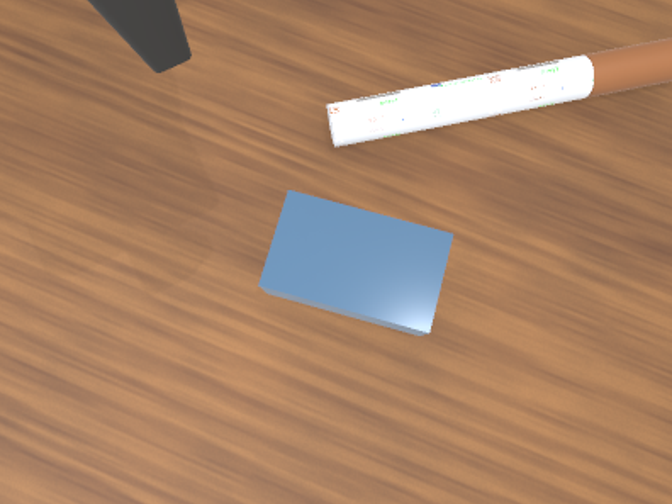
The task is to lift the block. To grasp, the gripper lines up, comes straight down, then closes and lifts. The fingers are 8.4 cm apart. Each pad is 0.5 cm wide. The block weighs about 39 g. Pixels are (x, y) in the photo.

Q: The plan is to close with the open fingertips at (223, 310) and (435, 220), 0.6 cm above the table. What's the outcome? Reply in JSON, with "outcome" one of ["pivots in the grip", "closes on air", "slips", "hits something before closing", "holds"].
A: {"outcome": "holds"}
